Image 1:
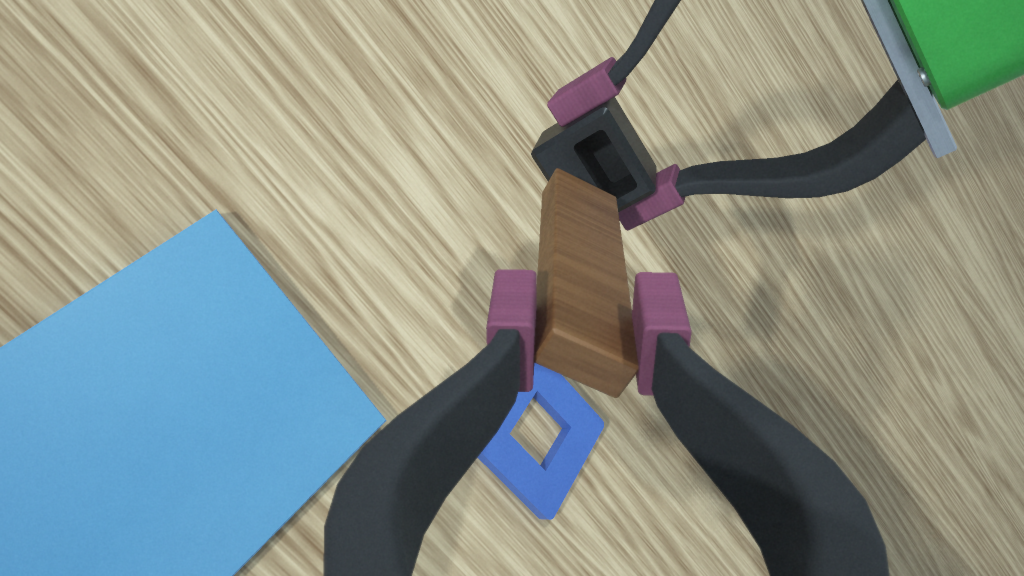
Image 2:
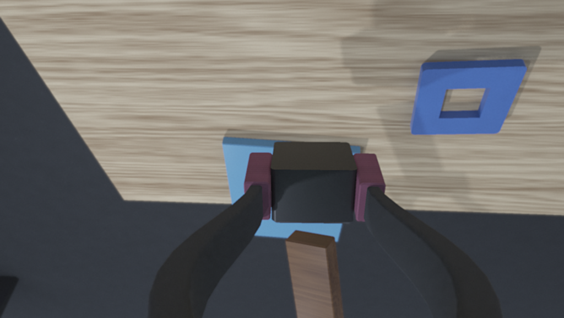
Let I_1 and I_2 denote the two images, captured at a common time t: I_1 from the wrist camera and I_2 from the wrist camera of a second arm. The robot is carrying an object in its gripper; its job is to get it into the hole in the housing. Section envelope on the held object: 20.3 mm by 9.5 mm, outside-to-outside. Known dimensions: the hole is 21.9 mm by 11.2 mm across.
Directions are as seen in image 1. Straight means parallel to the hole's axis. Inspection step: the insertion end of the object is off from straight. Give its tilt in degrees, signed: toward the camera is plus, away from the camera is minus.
3°
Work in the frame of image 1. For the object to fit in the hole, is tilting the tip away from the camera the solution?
Yes
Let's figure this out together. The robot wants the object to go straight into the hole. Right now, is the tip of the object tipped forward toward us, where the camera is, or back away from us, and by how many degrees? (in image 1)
Forward toward us, 3 degrees.
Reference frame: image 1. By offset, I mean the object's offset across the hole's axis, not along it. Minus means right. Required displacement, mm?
-5.4 mm
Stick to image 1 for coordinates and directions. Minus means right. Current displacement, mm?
5.4 mm
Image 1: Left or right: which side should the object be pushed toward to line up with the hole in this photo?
right
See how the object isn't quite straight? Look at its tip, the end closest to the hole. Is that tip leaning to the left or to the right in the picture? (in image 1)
Left
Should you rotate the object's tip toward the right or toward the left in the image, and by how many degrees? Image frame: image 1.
Toward the right, 8°
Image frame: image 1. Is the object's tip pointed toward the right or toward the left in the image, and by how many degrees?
Toward the left, 8°
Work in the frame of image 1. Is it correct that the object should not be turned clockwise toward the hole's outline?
No
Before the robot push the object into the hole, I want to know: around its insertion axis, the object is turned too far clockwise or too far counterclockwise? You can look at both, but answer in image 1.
Too far counterclockwise
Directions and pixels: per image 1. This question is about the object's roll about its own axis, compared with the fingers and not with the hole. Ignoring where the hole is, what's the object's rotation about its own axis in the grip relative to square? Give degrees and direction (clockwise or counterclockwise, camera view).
27° clockwise
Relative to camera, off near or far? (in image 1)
Far
